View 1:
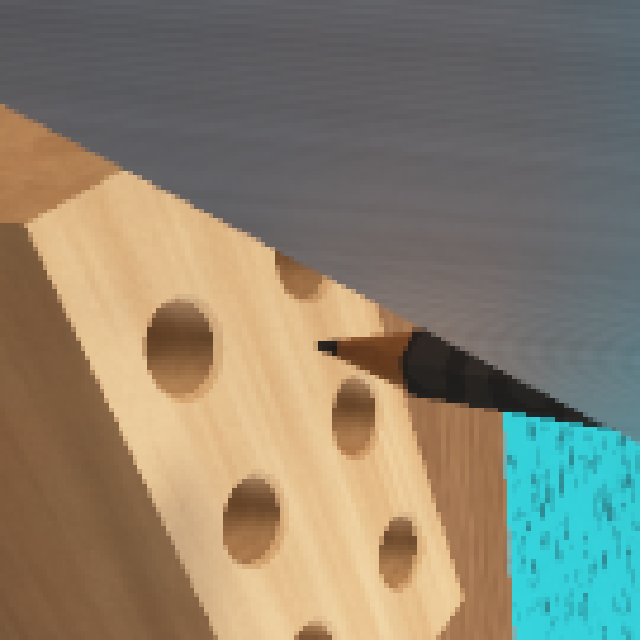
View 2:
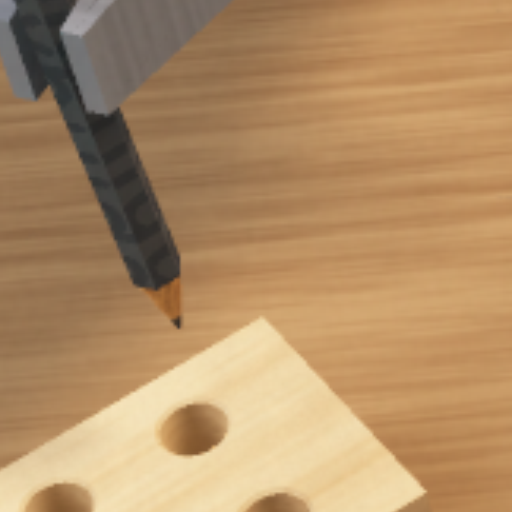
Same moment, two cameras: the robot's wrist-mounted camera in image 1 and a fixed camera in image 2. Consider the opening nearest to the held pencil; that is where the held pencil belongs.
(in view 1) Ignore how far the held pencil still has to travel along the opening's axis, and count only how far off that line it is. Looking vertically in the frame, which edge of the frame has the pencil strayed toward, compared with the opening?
The top edge

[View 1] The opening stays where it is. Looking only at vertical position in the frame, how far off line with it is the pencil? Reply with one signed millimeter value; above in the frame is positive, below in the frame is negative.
+1.6 mm

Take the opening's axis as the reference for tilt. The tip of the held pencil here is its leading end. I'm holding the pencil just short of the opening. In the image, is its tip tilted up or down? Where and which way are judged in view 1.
Up

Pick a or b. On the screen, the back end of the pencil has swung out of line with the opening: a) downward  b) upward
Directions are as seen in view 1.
a

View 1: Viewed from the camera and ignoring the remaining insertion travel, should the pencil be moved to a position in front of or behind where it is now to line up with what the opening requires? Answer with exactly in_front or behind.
behind

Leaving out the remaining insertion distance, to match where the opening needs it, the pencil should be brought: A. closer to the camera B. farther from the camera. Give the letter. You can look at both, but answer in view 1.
B

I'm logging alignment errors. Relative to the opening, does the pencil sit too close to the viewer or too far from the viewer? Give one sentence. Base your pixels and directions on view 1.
It sits too close to the viewer.
